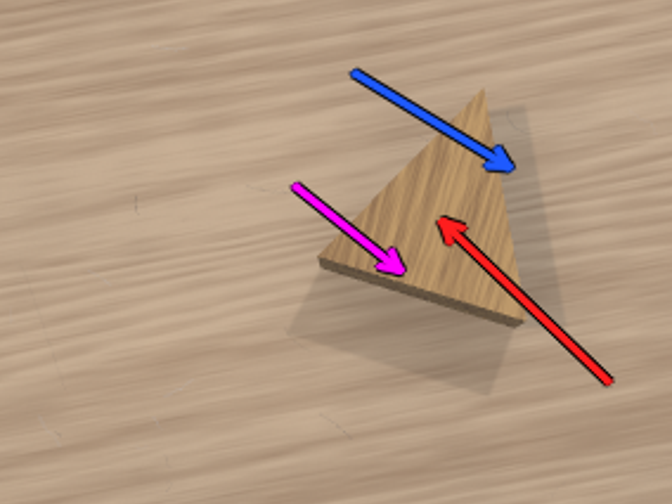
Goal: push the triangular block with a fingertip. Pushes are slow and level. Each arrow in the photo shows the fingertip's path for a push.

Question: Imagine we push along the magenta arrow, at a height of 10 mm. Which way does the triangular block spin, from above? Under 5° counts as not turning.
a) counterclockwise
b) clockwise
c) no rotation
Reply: a
